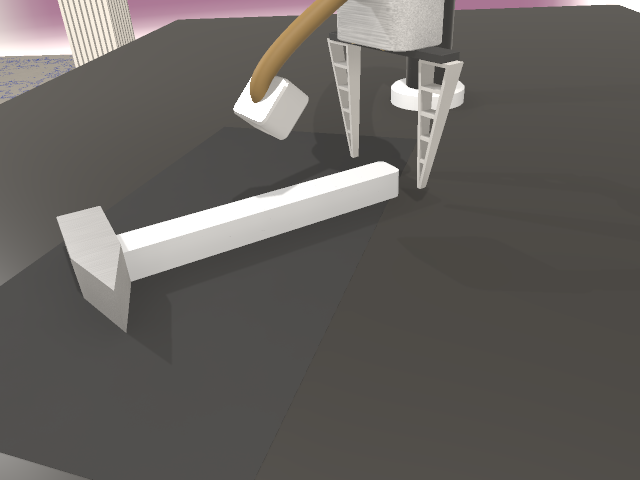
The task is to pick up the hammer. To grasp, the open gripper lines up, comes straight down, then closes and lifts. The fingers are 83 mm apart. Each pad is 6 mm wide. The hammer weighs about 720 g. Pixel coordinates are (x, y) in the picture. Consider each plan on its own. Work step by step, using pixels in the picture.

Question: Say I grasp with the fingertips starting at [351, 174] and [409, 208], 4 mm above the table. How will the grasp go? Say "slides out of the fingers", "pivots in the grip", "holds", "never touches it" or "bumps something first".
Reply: Way in: clear.
The fingers overlap it by 19 mm from their tips.
Width at the pads: 26 mm
Once gripped, the pads press on it head-on.
Weight: about 720 g
Center of mass: [118, 252], 211 mm horizontally from the middle of where it's gripped
That's more twist than the pads can resist.
Answer: pivots in the grip

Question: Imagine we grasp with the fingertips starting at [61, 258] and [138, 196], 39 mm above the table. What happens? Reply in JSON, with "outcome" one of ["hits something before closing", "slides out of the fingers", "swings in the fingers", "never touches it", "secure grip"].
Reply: Way in: clear.
Between the pads: nothing. They close 9 mm short of it.
Answer: {"outcome": "never touches it"}
